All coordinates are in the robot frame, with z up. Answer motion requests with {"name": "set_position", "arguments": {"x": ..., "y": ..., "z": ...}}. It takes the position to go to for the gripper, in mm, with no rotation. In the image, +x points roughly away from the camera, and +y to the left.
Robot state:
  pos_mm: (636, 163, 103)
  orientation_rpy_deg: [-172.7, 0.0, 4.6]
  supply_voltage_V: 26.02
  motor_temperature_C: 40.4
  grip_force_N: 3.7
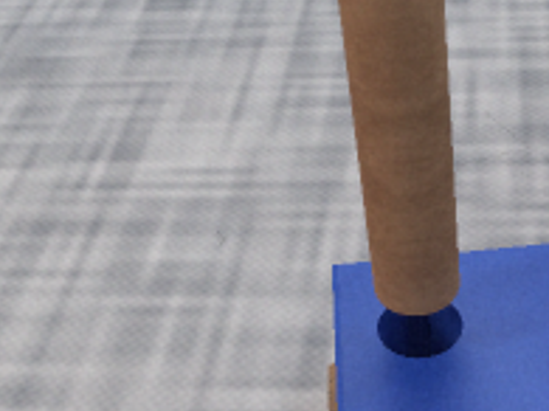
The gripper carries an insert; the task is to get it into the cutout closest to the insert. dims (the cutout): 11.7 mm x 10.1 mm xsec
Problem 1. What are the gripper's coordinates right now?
(636, 163, 103)
